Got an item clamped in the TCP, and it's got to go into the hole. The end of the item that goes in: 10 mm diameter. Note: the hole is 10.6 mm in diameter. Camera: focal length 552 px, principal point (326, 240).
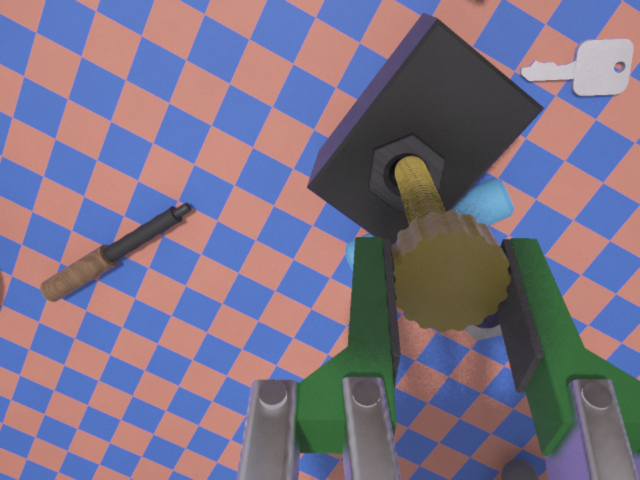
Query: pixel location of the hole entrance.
(406, 175)

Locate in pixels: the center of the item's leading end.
(410, 170)

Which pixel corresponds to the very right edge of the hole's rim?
(423, 171)

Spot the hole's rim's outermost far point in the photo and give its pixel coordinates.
(409, 191)

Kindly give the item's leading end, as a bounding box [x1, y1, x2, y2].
[394, 155, 426, 185]

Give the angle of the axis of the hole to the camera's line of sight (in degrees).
18°

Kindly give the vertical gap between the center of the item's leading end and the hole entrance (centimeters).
0.11 cm

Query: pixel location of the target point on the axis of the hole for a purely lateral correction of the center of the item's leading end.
(406, 176)

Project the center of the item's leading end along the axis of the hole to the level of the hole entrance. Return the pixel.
(410, 169)

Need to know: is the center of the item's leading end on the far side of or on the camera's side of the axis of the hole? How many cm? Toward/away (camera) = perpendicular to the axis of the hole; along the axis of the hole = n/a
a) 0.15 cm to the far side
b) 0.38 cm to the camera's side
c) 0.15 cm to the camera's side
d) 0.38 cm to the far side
c

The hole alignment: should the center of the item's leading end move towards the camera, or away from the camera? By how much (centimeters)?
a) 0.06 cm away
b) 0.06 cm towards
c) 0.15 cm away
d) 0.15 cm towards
c

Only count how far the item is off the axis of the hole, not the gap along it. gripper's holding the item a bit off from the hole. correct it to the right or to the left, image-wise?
to the left

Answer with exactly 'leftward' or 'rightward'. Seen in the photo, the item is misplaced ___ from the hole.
rightward

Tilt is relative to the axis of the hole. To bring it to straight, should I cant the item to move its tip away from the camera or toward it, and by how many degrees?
Tip away from the camera, 4°

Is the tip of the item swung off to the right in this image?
No.

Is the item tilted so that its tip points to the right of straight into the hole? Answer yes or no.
no

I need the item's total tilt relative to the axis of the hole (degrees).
5°
